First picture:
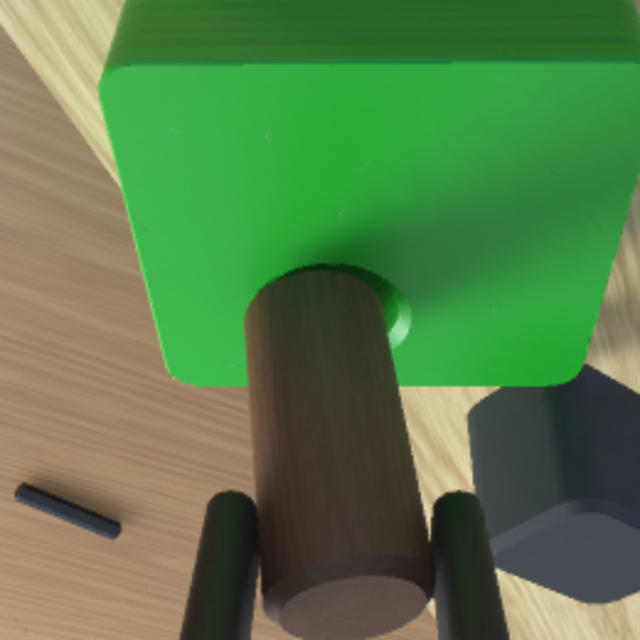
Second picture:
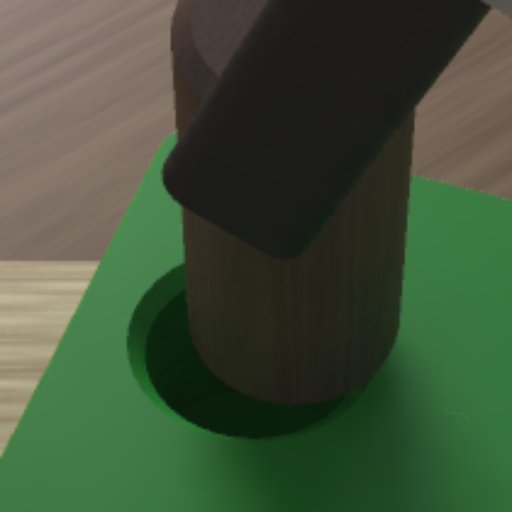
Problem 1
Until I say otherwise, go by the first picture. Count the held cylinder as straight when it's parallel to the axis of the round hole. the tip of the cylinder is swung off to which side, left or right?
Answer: left
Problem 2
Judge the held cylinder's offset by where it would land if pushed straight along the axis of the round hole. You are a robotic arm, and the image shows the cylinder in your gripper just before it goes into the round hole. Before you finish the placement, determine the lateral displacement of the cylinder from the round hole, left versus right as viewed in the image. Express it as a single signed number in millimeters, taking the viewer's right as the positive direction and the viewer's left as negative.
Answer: -3 mm
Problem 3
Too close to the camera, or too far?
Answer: Too close.
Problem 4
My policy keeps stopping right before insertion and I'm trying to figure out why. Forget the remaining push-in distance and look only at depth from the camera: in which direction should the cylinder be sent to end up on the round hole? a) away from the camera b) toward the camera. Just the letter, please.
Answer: a
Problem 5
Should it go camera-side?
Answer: No.
